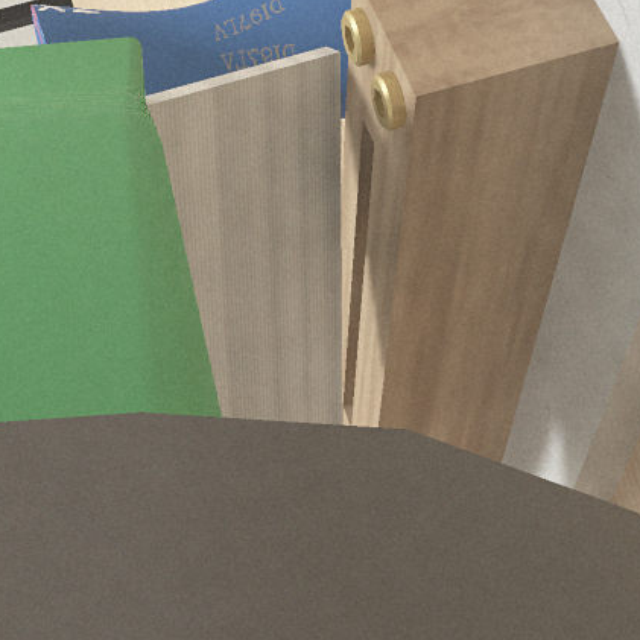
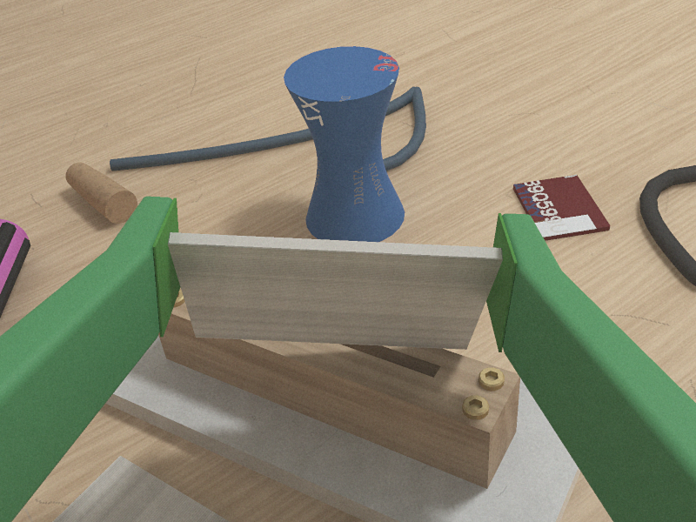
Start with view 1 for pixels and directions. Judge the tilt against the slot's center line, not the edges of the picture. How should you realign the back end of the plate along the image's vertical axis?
Tilt it up
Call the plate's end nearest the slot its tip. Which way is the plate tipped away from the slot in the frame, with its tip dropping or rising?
rising
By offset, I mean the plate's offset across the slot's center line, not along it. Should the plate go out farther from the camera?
Yes
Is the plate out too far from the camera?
No
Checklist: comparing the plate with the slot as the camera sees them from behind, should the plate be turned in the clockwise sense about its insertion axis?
Yes
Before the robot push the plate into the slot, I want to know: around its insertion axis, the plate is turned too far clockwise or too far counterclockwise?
Too far counterclockwise
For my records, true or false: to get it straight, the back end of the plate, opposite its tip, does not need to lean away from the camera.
False
